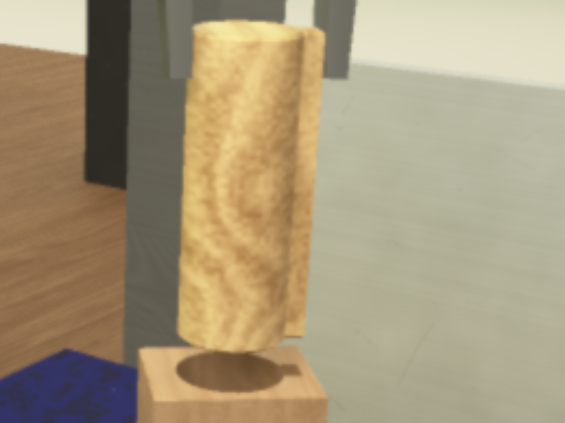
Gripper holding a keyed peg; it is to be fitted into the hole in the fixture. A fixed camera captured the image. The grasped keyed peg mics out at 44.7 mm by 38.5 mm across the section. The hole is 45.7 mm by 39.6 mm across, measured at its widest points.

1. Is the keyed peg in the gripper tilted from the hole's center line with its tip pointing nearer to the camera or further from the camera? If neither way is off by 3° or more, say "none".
none

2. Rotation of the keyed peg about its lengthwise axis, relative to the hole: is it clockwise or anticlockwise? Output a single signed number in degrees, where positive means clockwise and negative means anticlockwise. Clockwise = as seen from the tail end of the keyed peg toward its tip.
0

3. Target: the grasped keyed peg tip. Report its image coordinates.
[231, 335]

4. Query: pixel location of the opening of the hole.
[229, 371]

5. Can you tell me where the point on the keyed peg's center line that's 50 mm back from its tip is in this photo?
[238, 200]

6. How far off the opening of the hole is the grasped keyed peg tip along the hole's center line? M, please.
0.0142 m

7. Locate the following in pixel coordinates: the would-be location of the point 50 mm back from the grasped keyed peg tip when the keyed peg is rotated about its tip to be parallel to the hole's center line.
[238, 200]

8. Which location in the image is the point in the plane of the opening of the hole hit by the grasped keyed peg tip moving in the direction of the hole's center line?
[229, 371]
